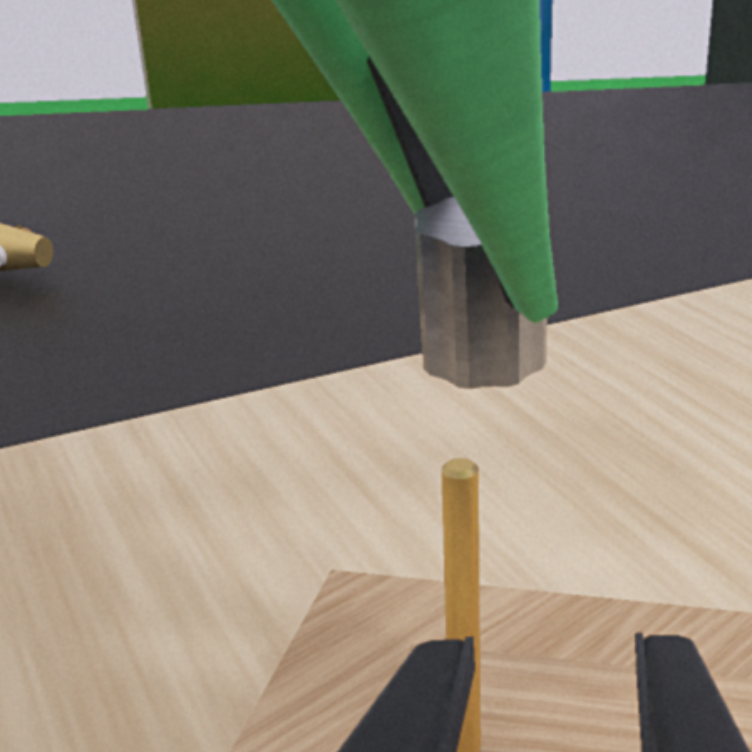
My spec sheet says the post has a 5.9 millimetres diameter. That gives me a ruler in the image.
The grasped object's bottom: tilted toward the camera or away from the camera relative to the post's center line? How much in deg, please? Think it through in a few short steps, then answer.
If it were straight, the grasped object would be seen about 65° from end-on
It's seen about 61° from end-on
Its top leans 65 - 61 = 4° toward the camera, so its bottom points away from the camera
Answer: Away, 4 degrees

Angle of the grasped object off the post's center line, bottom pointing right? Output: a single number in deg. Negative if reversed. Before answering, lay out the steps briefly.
Bottom at (484, 358)
10 mm back along its center line: (482, 298)
If it were straight, that would be at (483, 296)
The difference has a component of 1.3 px left
At about 6.91 px/mm, that's 1.3 / 6.91 = 0.2 mm
Its top leans asin(0.2 / 10) = 1° that way, so its bottom points right
Answer: 1

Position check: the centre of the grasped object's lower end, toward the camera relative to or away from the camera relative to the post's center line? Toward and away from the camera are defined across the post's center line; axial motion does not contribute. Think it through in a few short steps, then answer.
Bottom at (484, 358), post at (459, 464)
Gap along the axis ≈ 17.4 mm
Pushed straight on, it lands at (484, 458)
Its miss has a component of 5.6 px away from the camera
Scale that way ≈ 3.25 px/mm
Offset = 5.6 / 3.25 = 1.7 mm
Answer: Away

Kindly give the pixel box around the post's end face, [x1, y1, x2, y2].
[446, 457, 473, 471]

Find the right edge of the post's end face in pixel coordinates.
(473, 464)

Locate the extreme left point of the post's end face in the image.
(446, 464)

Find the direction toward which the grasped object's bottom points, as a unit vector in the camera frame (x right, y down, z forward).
[-0.04, 0.85, 0.53]

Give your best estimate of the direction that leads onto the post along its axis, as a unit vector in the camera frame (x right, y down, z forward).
[-0.05, 0.88, 0.47]
